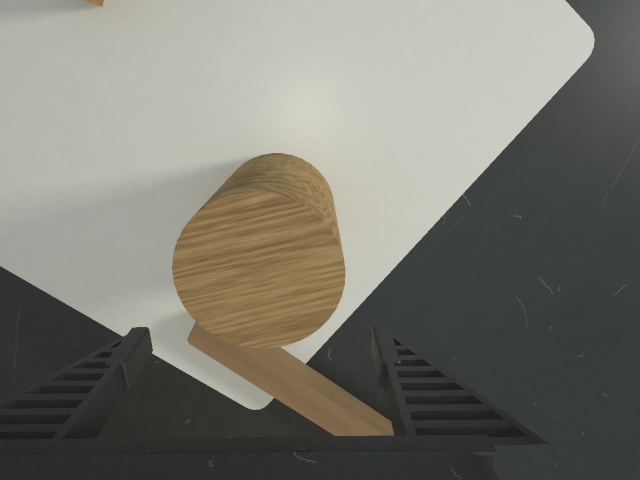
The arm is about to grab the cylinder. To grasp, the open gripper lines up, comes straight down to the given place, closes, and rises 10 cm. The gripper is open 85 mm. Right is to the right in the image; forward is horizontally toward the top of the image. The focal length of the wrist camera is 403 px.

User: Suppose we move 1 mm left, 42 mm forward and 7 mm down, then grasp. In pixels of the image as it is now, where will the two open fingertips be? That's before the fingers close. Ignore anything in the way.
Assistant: [139, 231] and [371, 230]

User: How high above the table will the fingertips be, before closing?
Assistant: 71 mm

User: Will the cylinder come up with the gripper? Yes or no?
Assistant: Yes

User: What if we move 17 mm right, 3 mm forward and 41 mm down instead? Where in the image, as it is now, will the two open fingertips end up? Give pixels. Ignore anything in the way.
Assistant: [218, 282] and [396, 281]

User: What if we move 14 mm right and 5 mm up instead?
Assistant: [184, 347] and [411, 345]

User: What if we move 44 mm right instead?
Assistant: [266, 338] and [484, 336]

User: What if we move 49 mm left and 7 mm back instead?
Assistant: [28, 354] and [246, 352]

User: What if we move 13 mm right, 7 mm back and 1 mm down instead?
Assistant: [187, 351] and [401, 350]

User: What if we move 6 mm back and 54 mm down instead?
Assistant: [192, 288] and [356, 287]

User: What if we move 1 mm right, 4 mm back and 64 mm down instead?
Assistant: [198, 276] and [356, 275]
